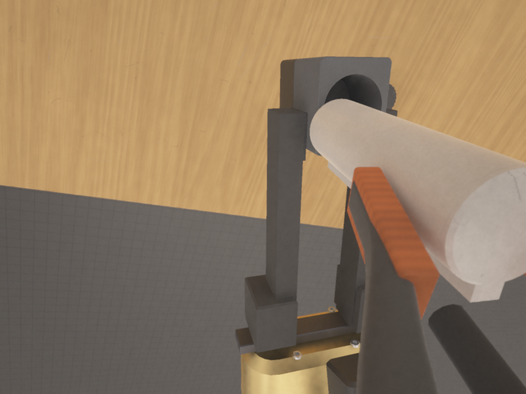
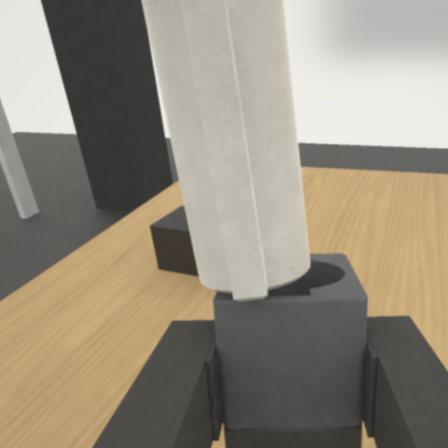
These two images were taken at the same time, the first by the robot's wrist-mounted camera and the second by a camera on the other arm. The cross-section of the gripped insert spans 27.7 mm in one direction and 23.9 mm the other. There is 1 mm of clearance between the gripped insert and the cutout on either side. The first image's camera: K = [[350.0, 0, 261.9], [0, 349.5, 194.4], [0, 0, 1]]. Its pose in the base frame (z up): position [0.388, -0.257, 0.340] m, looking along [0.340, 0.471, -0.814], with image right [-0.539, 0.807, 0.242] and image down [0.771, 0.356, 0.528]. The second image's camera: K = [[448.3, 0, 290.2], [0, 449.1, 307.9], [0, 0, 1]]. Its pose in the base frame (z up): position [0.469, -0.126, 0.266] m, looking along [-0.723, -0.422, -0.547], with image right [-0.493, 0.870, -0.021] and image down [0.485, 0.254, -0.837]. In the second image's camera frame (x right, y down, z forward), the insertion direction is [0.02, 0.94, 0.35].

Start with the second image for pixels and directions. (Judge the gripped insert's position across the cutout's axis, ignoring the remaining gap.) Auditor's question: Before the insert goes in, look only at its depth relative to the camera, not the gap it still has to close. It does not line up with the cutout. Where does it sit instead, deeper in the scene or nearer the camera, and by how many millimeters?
Nearer the camera, 7.7 mm
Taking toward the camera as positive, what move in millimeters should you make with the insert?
-7.7 mm
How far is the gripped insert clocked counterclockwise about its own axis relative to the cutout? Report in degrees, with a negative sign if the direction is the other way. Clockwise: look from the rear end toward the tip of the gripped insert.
0
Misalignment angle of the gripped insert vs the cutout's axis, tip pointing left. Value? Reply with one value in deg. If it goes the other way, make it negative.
-6
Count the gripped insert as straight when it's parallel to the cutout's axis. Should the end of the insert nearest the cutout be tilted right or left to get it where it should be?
left
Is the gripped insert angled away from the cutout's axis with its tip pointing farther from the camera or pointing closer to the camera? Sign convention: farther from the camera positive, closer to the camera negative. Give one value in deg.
3
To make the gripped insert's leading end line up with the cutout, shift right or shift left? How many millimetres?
right, 7.6 mm
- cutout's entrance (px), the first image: (353, 107)
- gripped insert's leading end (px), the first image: (337, 129)
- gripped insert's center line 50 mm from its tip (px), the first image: (402, 168)
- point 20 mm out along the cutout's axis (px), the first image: (381, 113)
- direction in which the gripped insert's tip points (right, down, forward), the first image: [-0.16, -0.38, 0.91]
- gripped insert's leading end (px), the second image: (255, 273)
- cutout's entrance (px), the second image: (289, 273)
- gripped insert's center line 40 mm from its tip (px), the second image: (223, 64)
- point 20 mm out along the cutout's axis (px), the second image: (288, 184)
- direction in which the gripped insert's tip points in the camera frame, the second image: [0.11, 0.91, 0.40]
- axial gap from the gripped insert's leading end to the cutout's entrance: 2.2 mm
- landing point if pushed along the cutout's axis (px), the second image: (256, 283)
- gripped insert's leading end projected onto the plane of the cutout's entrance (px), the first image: (335, 128)
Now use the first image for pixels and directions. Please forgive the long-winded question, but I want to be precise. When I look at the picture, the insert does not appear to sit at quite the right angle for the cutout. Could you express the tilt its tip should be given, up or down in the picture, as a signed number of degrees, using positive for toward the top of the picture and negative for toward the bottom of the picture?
-5°
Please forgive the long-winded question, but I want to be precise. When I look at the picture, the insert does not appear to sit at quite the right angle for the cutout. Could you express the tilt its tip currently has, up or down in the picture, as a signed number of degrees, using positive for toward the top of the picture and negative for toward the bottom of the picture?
+5°
